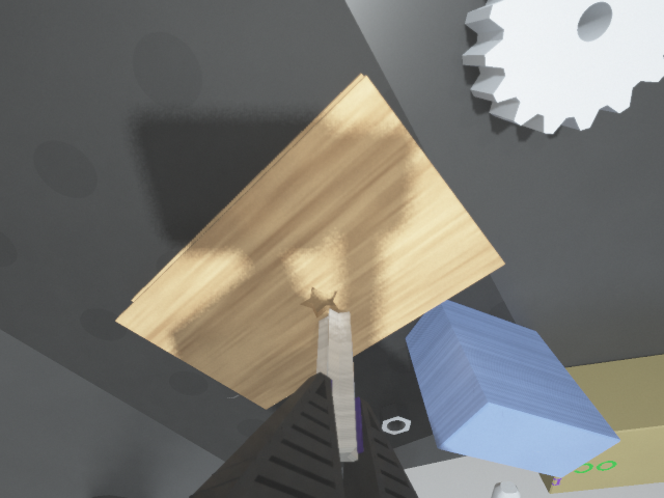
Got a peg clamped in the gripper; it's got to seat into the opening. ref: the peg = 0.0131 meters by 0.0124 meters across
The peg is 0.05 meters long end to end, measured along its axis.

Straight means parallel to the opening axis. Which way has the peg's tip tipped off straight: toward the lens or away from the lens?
Toward the lens, by 5.3°.
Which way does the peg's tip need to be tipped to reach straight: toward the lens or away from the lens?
Away from the lens, by 5.3°.
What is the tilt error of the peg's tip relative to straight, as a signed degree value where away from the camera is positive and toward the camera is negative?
-5.3°
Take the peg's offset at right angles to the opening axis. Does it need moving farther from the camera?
No.
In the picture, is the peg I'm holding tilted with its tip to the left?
No
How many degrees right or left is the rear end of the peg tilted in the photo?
1.8° left.
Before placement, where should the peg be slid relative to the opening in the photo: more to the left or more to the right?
It should be slid more to the left.
